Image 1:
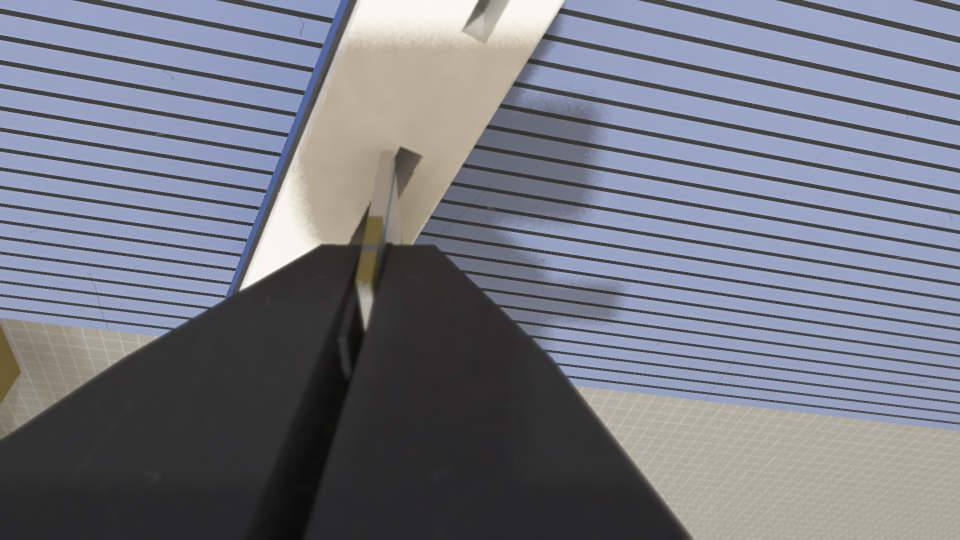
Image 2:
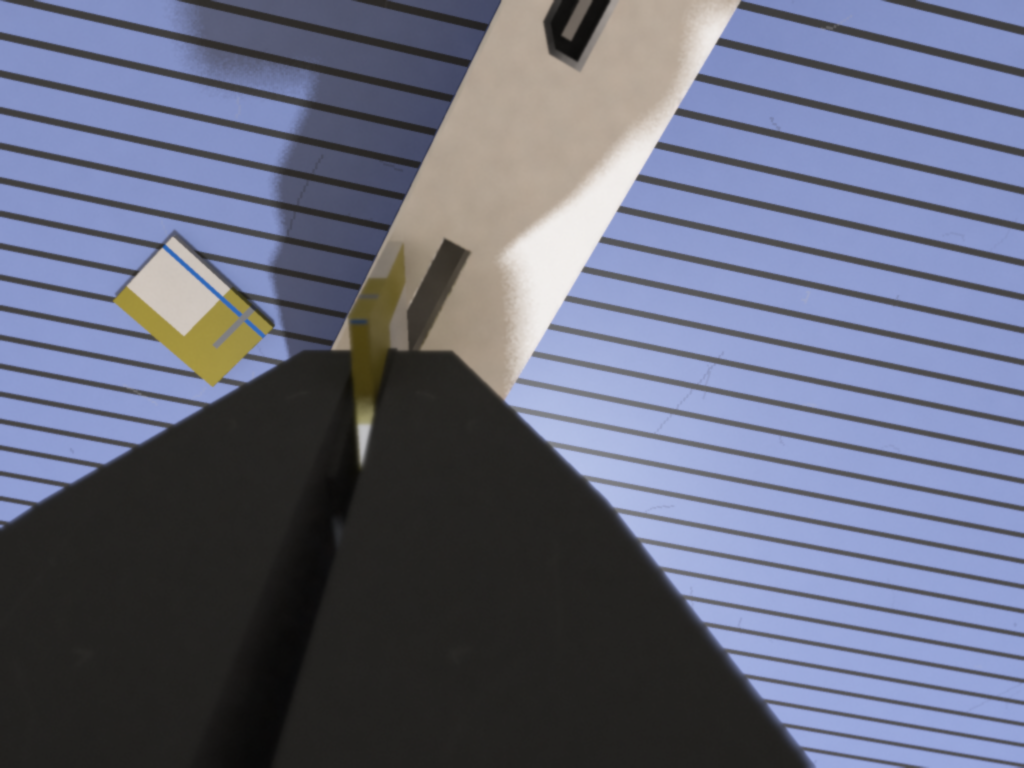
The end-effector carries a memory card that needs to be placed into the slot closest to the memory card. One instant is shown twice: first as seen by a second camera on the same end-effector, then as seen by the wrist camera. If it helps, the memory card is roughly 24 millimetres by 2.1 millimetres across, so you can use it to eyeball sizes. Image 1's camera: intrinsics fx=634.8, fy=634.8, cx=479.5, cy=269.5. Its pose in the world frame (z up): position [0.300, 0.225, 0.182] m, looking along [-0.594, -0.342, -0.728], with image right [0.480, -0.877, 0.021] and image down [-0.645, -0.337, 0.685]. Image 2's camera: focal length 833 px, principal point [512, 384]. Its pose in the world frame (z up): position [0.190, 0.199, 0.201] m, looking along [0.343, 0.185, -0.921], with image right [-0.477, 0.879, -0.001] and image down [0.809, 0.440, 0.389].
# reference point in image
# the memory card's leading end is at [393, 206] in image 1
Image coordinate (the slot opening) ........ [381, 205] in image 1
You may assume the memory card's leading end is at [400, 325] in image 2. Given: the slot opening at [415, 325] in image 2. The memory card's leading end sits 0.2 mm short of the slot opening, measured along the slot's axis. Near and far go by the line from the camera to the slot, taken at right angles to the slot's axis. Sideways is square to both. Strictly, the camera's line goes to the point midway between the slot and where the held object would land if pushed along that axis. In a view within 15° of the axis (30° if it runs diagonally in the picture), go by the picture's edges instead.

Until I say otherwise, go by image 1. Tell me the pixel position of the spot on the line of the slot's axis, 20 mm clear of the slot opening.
[369, 283]
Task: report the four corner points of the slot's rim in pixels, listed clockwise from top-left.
[400, 147], [421, 156], [365, 256], [345, 249]
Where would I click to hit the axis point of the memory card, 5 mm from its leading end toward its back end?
[390, 224]
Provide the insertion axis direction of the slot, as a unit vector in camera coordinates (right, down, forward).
[-0.02, -0.69, 0.73]
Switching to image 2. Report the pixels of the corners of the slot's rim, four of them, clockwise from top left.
[444, 238], [470, 252], [389, 405], [364, 393]
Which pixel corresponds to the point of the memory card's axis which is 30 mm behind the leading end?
[368, 417]
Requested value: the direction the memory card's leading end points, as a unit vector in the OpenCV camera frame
[-0.01, -0.40, 0.92]
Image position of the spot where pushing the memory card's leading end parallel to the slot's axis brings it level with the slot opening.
[400, 324]
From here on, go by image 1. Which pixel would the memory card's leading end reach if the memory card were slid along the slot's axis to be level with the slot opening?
[393, 206]
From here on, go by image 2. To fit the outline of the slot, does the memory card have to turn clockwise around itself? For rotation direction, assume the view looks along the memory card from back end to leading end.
yes
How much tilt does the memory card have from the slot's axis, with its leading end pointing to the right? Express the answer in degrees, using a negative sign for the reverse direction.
-1
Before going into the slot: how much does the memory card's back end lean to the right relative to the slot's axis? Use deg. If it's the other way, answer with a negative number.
1
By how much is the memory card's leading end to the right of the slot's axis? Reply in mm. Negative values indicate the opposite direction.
-2.1
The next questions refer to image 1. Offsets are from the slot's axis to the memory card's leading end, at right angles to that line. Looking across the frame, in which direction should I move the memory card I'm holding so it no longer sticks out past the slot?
To the left.
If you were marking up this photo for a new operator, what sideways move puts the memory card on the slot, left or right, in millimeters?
Left, 2.1 mm
